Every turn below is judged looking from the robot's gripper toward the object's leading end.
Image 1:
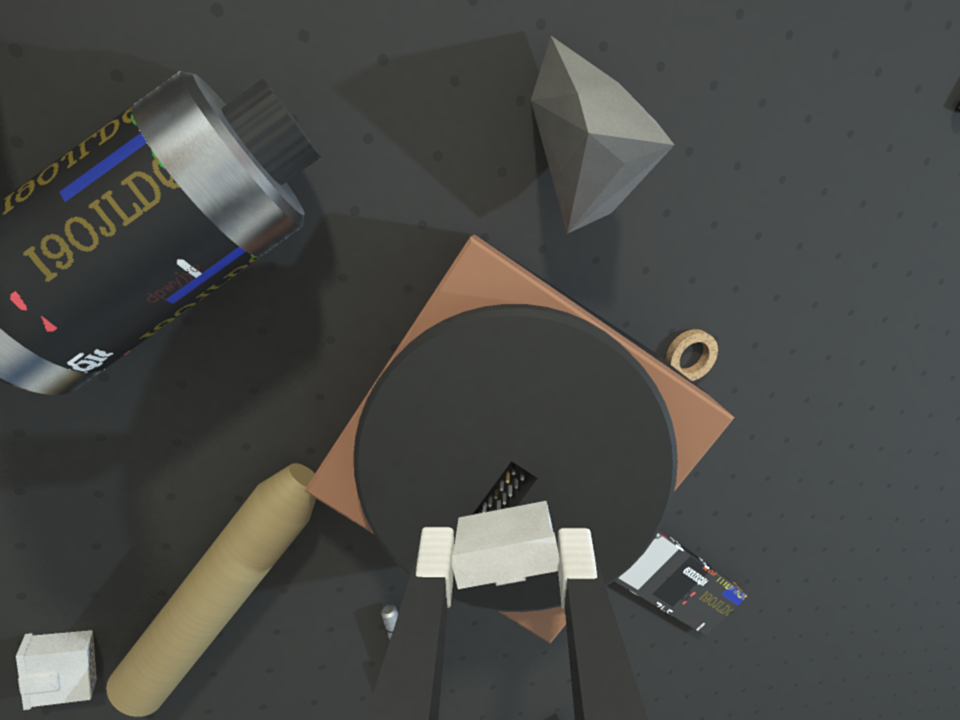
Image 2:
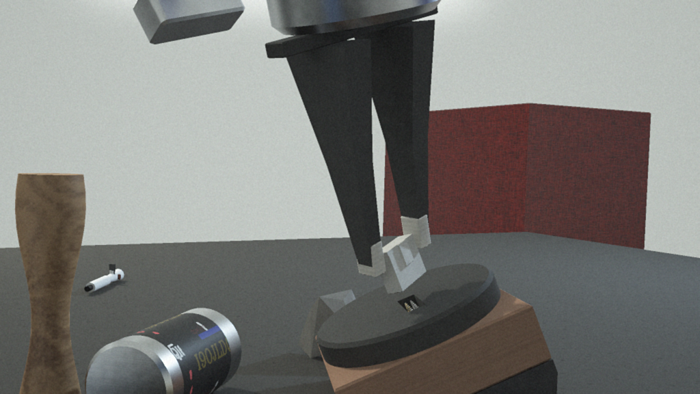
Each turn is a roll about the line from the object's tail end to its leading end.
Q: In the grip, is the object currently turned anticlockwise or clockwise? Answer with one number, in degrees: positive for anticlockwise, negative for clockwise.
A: 12
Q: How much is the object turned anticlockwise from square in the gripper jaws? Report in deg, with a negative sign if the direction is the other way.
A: 12
